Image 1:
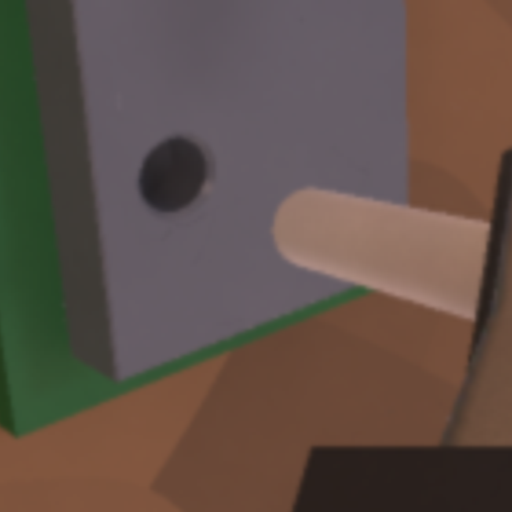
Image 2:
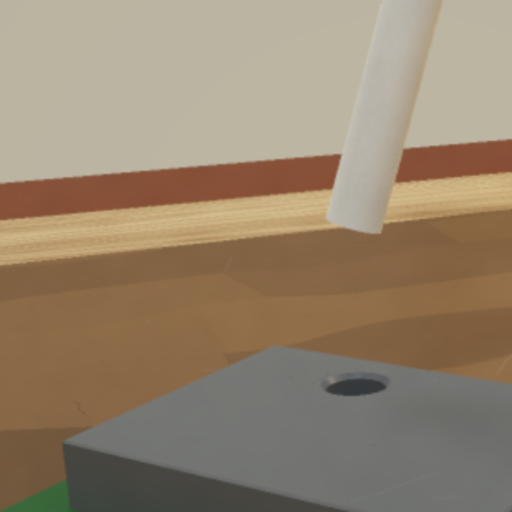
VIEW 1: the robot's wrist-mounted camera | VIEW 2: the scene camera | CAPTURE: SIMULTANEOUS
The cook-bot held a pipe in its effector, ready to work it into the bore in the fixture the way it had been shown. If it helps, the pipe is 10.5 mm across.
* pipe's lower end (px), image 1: (309, 227)
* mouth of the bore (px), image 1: (177, 176)
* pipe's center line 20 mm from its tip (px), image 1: (382, 246)
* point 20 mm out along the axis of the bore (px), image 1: (262, 212)
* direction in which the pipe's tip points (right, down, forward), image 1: [-0.61, -0.11, 0.78]
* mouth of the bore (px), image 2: (355, 383)
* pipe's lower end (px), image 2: (353, 225)
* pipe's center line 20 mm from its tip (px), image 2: (381, 118)
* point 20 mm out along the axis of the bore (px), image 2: (350, 281)
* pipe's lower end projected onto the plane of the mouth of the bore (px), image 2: (360, 383)
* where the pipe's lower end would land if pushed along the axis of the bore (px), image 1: (175, 172)
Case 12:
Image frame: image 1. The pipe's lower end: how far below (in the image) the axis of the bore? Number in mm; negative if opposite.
-1
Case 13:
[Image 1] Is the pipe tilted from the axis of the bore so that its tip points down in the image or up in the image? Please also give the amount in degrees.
3.6° down
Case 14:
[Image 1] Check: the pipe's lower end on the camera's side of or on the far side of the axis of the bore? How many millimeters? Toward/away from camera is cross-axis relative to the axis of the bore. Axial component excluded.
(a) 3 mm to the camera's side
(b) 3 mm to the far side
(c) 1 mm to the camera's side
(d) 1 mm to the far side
c
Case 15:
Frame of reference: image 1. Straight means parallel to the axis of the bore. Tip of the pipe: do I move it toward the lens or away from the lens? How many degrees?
Toward the lens, 17.2°
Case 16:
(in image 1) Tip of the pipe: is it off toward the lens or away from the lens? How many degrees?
Away from the lens, 17.2°
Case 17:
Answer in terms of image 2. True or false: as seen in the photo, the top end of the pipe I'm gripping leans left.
False
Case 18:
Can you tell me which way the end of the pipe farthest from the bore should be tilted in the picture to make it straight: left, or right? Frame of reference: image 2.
Left
